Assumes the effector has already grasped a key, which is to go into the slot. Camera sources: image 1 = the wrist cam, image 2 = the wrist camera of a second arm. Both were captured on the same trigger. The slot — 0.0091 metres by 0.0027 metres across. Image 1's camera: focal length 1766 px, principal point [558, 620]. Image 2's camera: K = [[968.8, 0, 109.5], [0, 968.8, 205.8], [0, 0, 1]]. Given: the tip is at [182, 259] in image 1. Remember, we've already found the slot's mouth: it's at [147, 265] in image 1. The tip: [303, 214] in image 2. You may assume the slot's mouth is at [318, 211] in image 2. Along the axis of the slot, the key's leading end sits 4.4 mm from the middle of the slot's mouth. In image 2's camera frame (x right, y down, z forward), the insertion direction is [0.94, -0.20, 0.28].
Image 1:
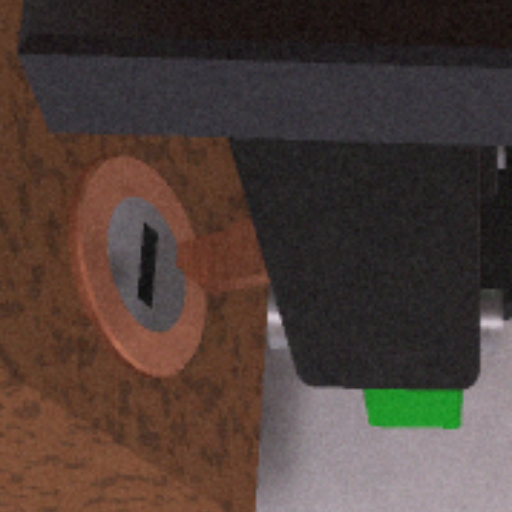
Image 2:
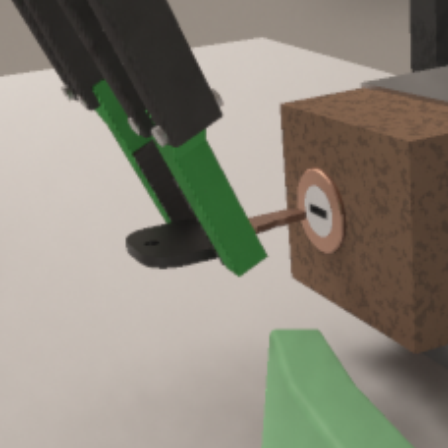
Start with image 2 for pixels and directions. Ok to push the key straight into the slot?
Yes. It's lined up and straight, so slide it straight in.

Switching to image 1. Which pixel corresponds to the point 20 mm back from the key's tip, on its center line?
[351, 225]

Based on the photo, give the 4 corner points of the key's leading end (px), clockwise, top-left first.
[177, 243], [188, 253], [186, 274], [175, 265]

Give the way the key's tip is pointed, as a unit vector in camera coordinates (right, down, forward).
[-0.93, 0.10, 0.35]

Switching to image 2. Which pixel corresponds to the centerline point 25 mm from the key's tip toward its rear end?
[221, 233]

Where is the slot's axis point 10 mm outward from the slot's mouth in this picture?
[286, 218]

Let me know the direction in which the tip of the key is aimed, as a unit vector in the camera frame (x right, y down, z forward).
[0.94, -0.20, 0.28]

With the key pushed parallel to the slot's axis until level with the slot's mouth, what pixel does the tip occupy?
[318, 211]

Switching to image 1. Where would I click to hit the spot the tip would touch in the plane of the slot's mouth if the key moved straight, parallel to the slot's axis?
[146, 266]
